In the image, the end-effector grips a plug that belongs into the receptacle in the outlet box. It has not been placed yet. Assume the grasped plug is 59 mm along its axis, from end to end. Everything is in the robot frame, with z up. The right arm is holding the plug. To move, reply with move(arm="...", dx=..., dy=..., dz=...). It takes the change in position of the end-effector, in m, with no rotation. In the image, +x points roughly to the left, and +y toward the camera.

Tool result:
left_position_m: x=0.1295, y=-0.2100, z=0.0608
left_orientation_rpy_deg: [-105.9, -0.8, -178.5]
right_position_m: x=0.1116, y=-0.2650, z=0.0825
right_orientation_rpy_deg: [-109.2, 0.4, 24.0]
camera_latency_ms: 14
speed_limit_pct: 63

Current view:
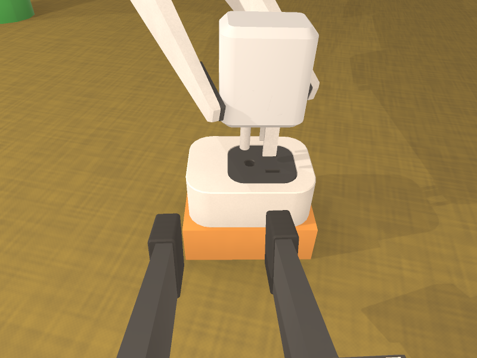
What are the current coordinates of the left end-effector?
x=0.1295, y=-0.2100, z=0.0608

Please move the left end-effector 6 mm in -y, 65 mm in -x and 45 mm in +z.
move(arm="left", dx=-0.0650, dy=-0.0060, dz=0.0450)

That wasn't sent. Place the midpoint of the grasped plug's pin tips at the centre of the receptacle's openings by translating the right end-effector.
move(arm="right", dx=-0.0031, dy=-0.0017, dz=-0.0103)
